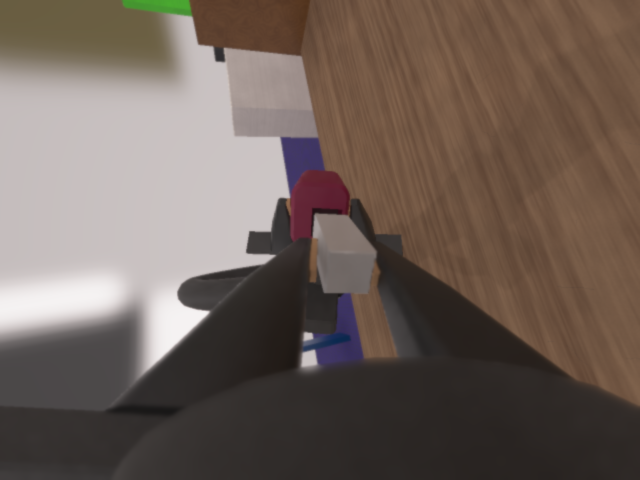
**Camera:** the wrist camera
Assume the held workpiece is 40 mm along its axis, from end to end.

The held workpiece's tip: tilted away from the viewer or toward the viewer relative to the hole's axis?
Toward

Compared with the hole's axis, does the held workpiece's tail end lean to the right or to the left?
Right

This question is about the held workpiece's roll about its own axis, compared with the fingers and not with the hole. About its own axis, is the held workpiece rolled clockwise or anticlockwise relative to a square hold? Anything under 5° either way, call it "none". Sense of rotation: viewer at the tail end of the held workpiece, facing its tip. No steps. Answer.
none

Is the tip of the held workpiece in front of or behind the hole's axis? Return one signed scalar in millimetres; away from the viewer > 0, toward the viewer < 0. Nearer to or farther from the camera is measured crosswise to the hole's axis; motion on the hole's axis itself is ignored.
-2
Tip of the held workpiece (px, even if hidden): [329, 229]
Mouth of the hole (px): [326, 223]
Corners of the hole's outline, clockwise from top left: [312, 207], [342, 209], [339, 237], [310, 236]
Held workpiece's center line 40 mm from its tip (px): [349, 273]
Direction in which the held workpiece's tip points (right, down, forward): [-0.12, -0.36, 0.92]
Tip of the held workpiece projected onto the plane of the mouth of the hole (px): [328, 220]
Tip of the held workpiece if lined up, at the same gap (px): [326, 233]
